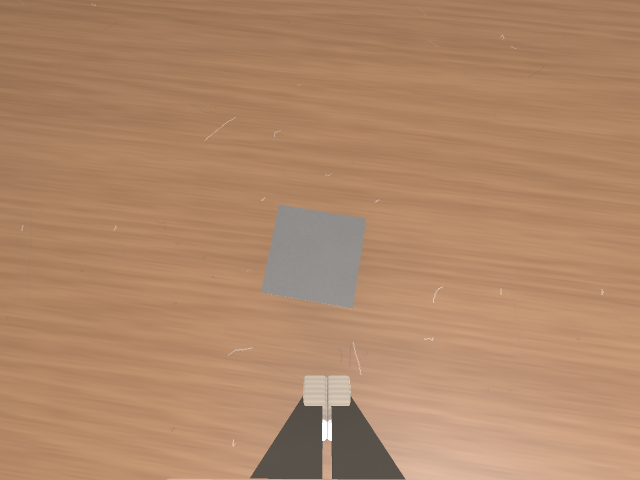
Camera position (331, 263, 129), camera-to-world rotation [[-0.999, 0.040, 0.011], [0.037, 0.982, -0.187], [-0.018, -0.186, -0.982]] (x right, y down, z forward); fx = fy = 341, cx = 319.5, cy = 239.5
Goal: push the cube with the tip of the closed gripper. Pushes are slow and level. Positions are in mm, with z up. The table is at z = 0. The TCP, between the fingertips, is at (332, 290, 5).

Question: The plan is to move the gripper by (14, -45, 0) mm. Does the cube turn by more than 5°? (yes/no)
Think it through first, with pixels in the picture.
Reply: The push goes from (326, 384) to (284, 255).
In the picture, it goes mostly up.
The center of mass is at (315, 260).
The push's line passes left of the center of mass.
Pushing up, left of the center of mass, turns it clockwise.
Answer: yes
